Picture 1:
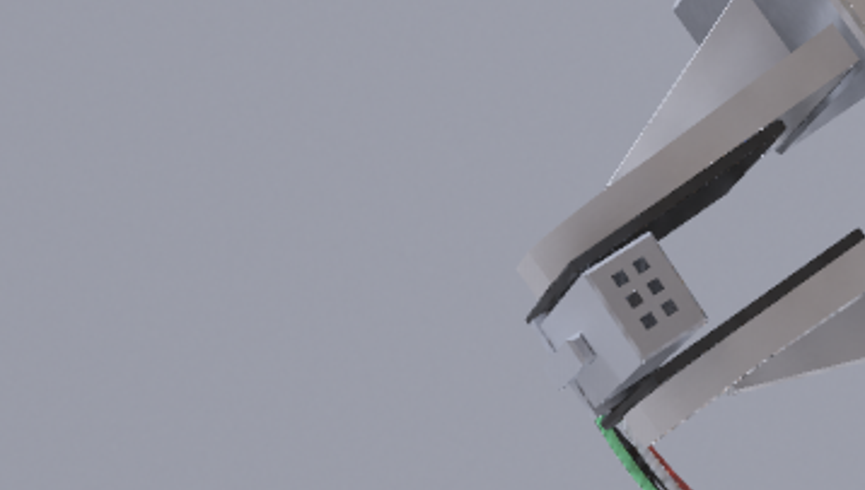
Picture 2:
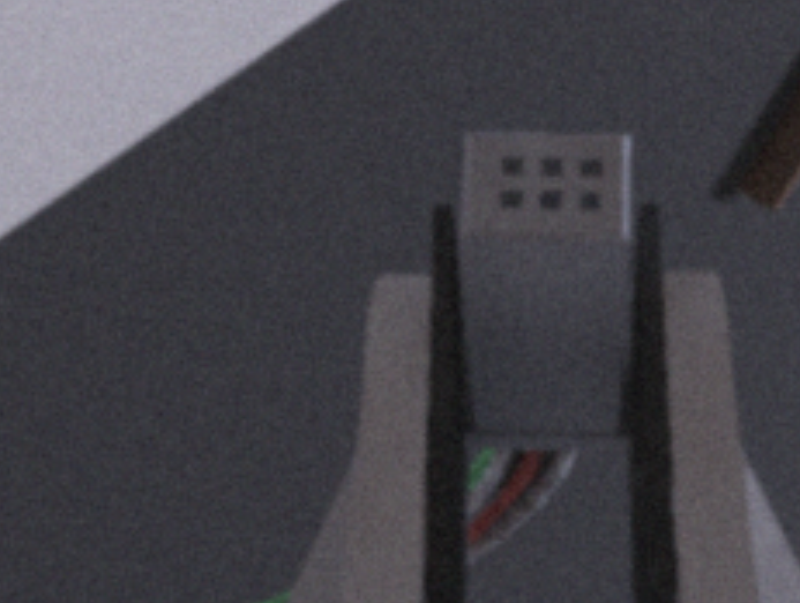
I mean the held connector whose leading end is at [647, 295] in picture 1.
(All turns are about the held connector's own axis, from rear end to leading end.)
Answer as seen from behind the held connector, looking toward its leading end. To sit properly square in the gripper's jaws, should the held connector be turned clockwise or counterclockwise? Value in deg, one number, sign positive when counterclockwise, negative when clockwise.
-2
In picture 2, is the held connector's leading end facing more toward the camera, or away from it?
toward
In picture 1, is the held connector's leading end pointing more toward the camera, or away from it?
toward
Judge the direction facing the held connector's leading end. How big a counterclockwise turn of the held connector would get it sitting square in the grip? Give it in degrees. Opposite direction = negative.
+2
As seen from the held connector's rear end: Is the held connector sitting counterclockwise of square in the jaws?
yes
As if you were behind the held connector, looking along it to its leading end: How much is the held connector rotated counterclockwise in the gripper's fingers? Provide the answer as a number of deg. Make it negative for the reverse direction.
+2
